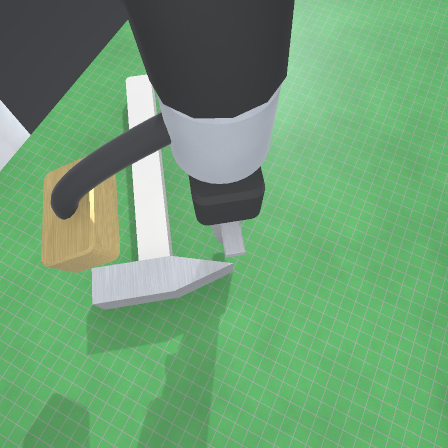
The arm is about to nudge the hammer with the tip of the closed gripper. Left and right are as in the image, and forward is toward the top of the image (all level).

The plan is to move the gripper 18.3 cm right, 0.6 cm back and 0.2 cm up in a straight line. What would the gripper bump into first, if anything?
Nothing
